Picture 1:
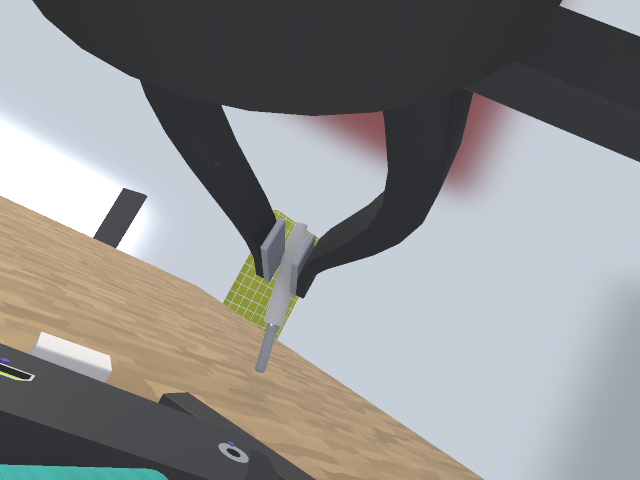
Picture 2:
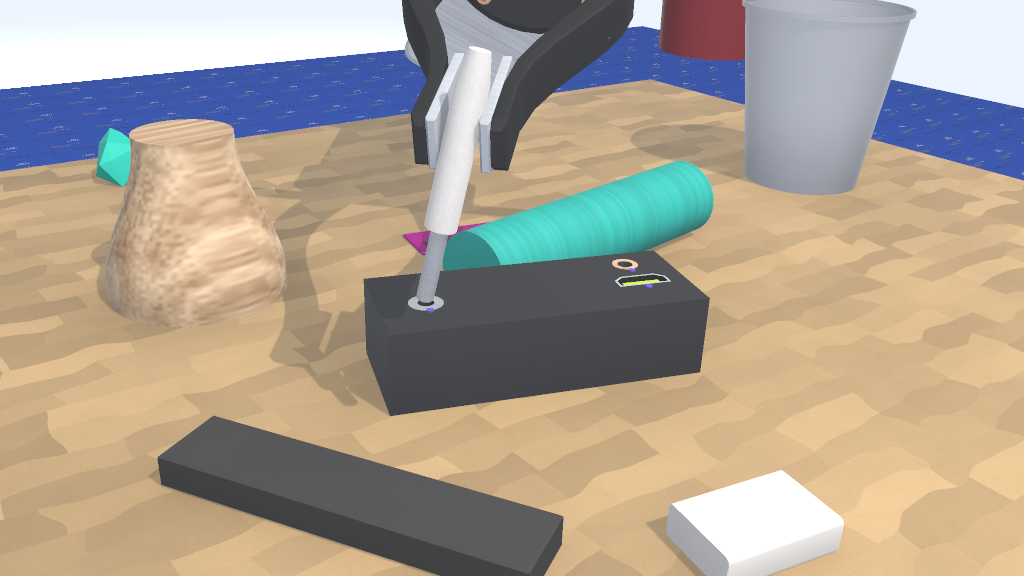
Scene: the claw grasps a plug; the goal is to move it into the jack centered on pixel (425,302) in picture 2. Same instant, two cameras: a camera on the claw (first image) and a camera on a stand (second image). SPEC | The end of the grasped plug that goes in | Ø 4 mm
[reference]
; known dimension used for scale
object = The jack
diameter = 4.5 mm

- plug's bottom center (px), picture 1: (259,371)
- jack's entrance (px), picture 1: (233,452)
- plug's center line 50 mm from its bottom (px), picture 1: (296,242)
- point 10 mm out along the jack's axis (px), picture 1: (250,419)
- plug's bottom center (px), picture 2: (424,300)
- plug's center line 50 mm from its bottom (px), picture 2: (472,86)
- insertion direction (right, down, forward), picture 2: [-0.03, 0.91, 0.42]
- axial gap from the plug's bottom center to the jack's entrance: 17 mm
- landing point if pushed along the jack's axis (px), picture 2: (424,366)
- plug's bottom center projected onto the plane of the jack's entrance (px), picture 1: (237,415)

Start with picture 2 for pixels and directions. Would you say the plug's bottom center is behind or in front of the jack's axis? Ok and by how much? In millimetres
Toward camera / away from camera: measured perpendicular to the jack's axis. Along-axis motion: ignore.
in front, 34 mm

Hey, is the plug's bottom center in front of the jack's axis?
yes

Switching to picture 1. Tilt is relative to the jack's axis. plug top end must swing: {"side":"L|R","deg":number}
{"side":"R","deg":11.7}

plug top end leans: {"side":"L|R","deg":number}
{"side":"L","deg":11.7}
